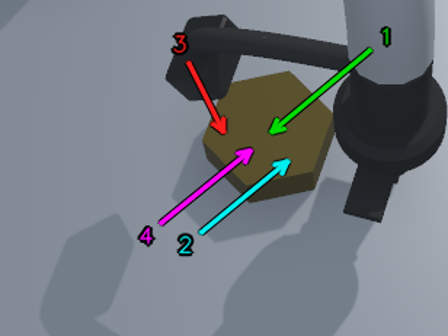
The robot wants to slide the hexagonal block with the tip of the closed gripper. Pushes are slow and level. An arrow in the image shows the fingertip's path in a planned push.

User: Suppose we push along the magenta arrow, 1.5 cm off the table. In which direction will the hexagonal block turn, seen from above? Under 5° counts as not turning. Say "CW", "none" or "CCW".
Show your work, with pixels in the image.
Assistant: The push goes from (161, 222) to (250, 150).
In the image, it goes mostly right.
The center of mass is at (269, 136).
The push's line passes through the center of mass.
Pushing right, through the center of mass, slides it with almost no turn.
Answer: none
